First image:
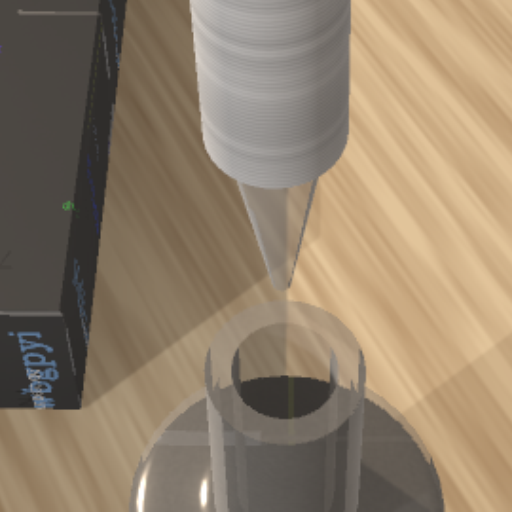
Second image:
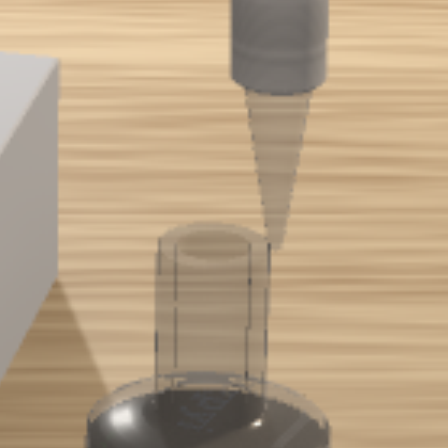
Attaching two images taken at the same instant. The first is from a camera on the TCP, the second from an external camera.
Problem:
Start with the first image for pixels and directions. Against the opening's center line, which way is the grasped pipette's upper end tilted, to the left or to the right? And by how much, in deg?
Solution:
Left, 1°

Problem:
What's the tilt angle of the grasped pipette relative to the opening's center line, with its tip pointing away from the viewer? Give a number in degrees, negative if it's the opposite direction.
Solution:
1

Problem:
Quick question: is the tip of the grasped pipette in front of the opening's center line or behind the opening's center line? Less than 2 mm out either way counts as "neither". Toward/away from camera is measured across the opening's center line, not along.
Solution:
Behind

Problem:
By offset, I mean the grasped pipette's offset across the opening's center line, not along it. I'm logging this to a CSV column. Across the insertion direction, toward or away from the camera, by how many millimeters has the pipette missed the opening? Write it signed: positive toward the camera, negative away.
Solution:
-10.7
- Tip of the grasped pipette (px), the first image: (281, 282)
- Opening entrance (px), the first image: (284, 369)
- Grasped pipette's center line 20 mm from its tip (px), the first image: (277, 184)
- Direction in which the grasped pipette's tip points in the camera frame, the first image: [0.05, 0.70, 0.71]
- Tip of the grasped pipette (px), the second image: (275, 247)
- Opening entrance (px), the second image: (214, 245)
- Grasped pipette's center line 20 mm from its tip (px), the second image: (277, 133)
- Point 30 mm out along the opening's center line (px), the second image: (219, 74)
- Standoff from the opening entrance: 1.7 mm
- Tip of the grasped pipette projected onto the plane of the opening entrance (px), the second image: (274, 257)
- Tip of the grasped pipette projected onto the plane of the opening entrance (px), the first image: (281, 290)

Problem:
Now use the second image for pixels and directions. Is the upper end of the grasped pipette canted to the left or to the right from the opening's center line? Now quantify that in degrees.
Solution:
Left, 1°

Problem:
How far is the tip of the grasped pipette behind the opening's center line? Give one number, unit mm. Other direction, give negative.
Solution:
-3.8

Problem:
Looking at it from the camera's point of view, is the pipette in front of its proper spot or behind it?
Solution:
front
